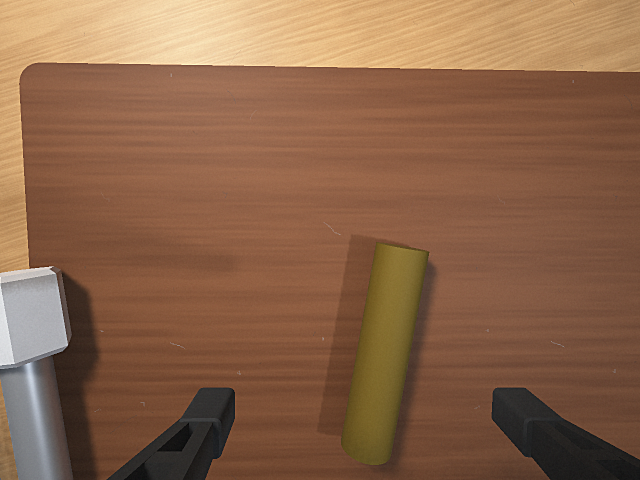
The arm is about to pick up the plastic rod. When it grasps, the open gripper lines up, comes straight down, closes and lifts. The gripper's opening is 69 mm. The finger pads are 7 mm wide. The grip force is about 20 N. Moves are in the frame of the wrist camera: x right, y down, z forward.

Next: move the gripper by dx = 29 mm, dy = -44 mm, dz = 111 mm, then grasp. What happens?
It slips out as the fingers close.
